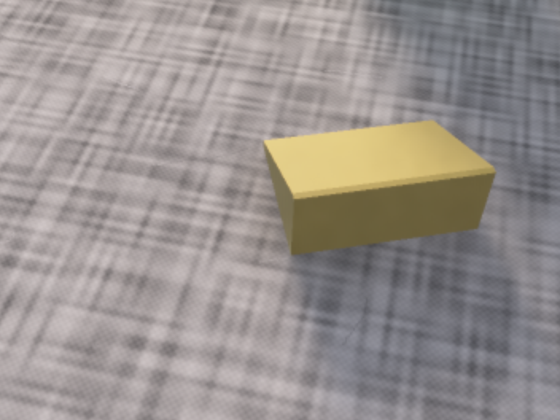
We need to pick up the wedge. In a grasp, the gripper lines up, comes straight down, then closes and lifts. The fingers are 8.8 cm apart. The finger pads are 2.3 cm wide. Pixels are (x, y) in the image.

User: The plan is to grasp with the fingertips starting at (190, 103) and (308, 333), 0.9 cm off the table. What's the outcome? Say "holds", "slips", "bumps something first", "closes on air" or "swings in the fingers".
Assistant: slips
